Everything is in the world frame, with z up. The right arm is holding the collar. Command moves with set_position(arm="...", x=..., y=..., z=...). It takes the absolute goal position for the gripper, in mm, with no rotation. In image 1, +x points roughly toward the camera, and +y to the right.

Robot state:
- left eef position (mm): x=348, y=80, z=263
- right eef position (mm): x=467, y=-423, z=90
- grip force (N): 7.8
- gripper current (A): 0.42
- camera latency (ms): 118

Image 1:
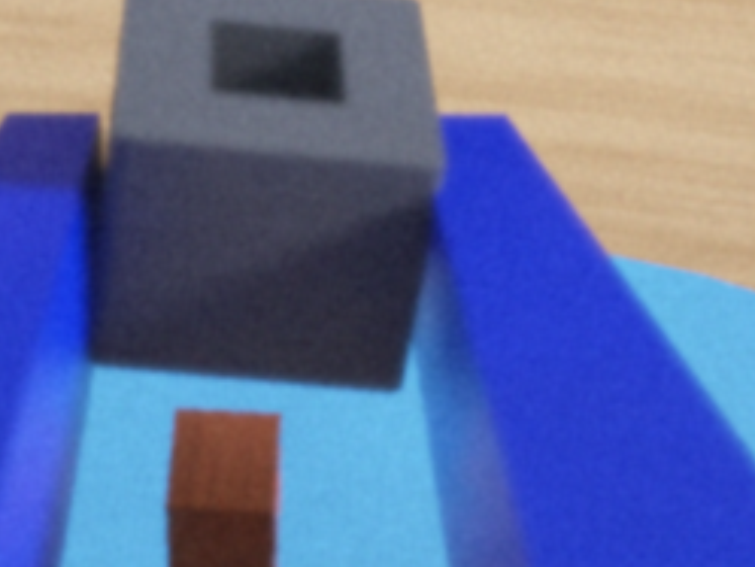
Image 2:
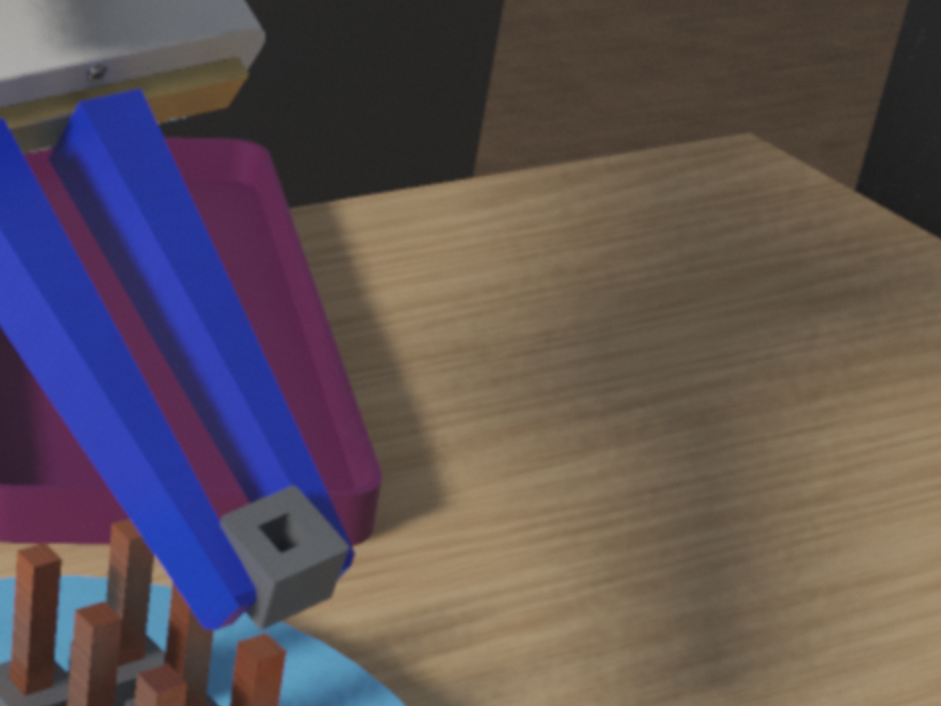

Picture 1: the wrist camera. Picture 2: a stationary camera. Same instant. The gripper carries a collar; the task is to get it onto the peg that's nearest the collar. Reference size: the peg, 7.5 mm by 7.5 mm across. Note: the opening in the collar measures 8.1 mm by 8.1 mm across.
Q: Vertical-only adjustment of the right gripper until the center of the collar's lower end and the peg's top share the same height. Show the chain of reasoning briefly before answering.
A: Now at x=467, y=-423, z=90
Move by x=0, y=0, z=-18
x: 467 + 0 = 467
y: -423 + 0 = -423
z: 90 - 18 = 72
Answer: set_position(arm="right", x=467, y=-423, z=72)
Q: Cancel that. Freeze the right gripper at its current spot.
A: set_position(arm="right", x=467, y=-423, z=90)
